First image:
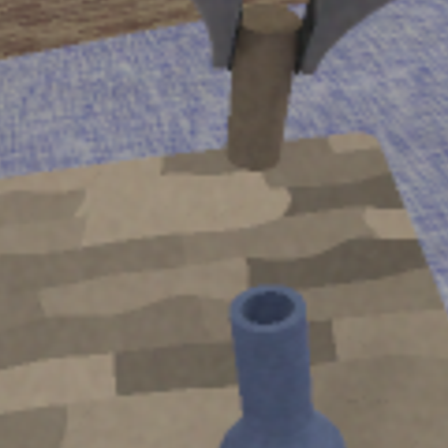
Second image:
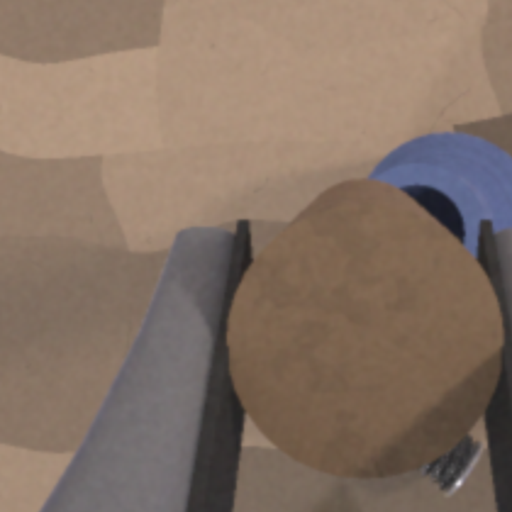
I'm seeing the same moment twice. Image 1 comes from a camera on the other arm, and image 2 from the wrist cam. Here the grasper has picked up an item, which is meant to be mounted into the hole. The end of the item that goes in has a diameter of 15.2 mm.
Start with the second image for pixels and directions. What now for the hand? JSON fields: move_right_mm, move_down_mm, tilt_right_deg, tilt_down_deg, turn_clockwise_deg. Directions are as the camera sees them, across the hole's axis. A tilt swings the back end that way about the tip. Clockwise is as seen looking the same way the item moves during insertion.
{"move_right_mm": 0.0, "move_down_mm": -0.1, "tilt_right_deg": -10, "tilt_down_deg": -5, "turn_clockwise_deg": 0}
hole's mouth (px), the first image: (267, 307)
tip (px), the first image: (252, 155)
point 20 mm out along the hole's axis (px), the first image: (262, 251)
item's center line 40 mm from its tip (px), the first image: (268, 22)
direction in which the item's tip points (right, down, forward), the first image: [-0.12, 0.72, 0.69]
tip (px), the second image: (363, 246)
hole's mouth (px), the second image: (416, 232)
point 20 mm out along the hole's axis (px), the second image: (401, 236)
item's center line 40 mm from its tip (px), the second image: (365, 338)
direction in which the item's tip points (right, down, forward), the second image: [-0.01, -0.05, 1.00]
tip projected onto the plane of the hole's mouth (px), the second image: (416, 233)
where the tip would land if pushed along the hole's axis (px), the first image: (267, 307)
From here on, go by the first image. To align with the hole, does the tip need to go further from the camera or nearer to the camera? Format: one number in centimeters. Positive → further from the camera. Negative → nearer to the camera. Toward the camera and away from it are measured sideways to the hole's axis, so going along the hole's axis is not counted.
0.0
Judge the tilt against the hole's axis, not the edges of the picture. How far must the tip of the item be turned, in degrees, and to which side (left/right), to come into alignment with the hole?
10 degrees, right
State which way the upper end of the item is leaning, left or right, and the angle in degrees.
Right, 10 degrees
